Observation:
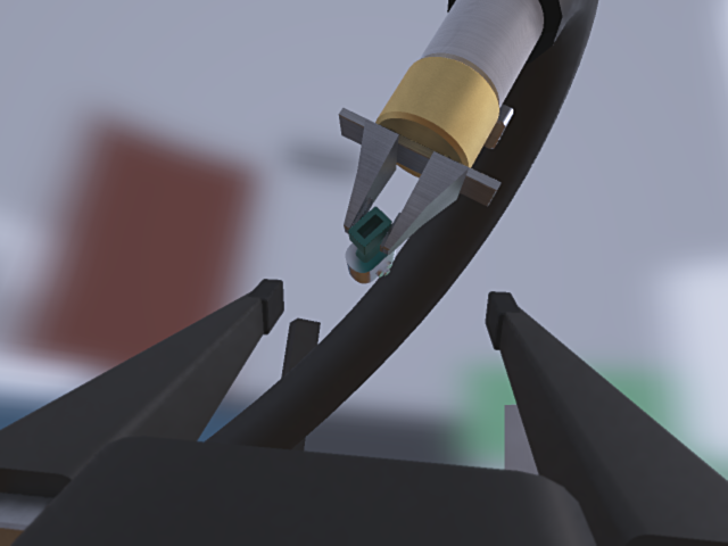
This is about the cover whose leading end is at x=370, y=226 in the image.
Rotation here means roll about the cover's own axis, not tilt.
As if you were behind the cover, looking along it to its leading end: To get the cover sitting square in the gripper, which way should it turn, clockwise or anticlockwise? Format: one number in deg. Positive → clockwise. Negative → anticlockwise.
17
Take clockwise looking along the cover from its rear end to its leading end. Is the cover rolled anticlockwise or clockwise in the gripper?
Anticlockwise
